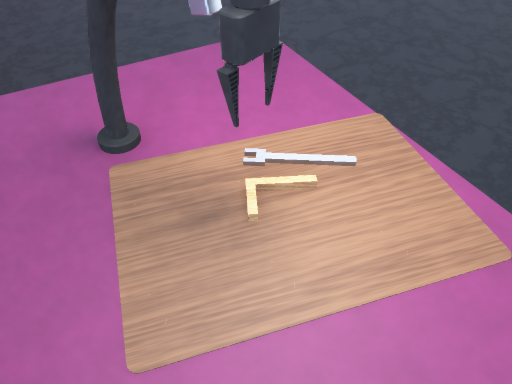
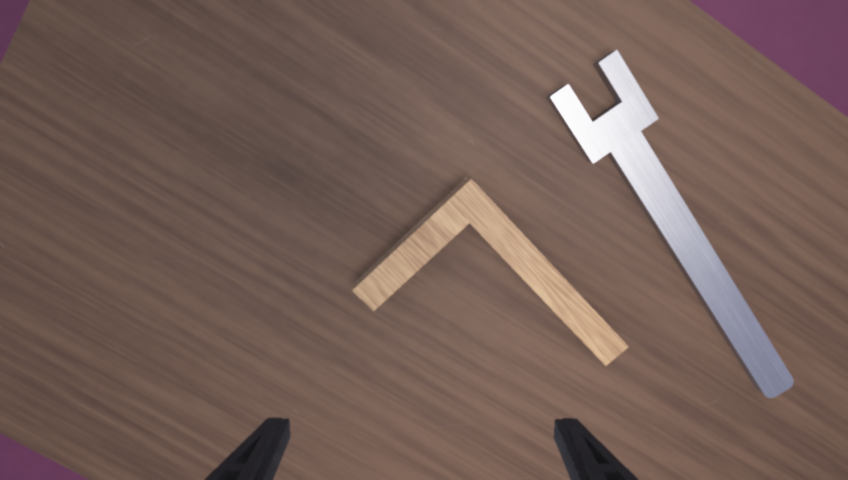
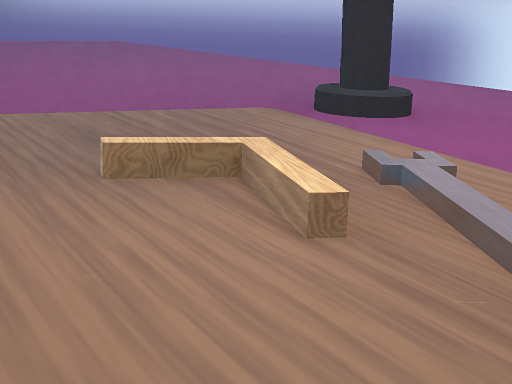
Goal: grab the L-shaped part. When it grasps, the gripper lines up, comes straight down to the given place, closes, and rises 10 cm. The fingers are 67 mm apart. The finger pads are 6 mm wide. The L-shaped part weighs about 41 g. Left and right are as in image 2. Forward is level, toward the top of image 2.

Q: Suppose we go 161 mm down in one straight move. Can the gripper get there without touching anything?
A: Yes.
